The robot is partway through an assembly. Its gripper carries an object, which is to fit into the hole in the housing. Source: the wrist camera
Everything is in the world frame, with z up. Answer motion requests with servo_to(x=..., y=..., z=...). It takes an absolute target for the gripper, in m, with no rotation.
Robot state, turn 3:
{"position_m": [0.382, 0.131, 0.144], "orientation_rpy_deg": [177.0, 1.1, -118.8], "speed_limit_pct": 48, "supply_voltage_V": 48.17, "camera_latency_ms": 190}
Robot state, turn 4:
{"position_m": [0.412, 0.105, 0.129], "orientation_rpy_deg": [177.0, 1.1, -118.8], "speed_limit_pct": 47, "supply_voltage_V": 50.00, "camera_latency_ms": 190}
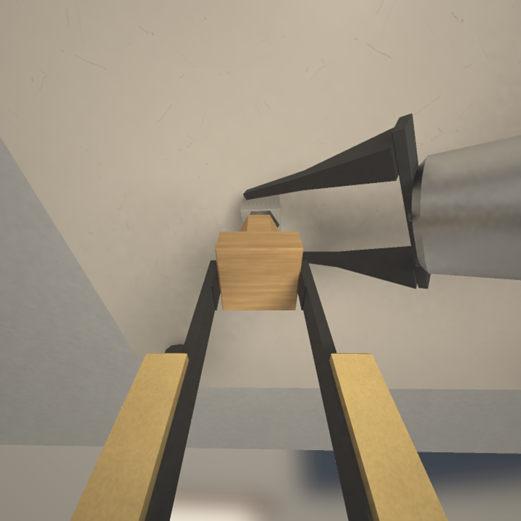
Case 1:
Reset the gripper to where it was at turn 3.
servo_to(x=0.382, y=0.131, z=0.144)

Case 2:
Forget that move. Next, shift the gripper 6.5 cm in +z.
servo_to(x=0.412, y=0.105, z=0.194)

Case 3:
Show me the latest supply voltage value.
50.00 V

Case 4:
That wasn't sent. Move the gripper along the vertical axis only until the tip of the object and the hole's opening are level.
servo_to(x=0.412, y=0.105, z=0.102)
